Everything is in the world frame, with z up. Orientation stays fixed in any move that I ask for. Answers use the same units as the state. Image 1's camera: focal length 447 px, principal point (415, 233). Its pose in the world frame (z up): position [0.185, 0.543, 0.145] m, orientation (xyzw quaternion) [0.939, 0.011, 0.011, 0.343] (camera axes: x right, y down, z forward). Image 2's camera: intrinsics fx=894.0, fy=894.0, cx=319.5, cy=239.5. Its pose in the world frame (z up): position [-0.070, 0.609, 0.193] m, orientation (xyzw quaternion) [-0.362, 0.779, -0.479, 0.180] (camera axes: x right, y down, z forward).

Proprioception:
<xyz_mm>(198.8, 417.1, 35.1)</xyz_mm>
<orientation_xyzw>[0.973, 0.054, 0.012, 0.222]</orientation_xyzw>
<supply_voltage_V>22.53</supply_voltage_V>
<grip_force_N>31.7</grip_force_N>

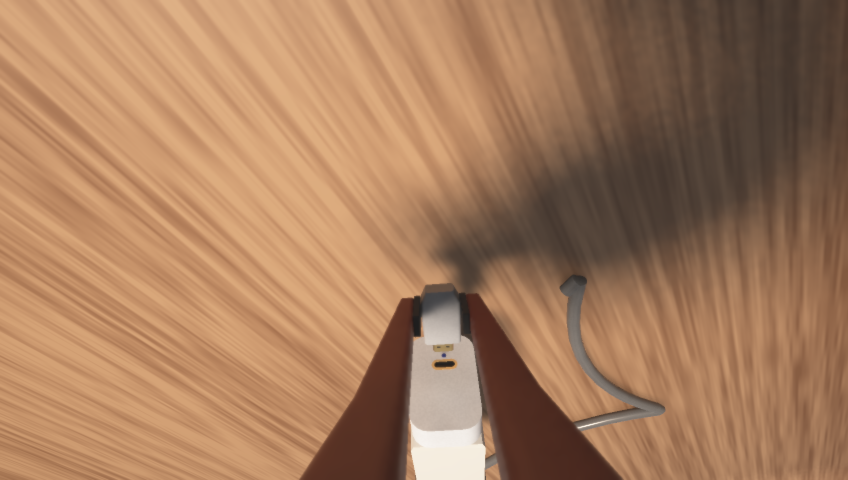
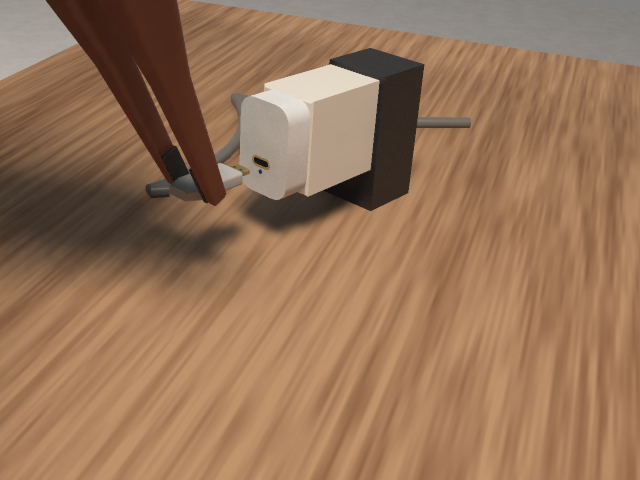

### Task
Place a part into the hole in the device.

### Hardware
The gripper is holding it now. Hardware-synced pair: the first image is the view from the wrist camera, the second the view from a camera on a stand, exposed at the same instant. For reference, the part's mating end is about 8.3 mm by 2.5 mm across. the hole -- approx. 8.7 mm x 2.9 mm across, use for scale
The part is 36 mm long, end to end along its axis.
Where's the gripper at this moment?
(198.8, 417.1, 35.1)
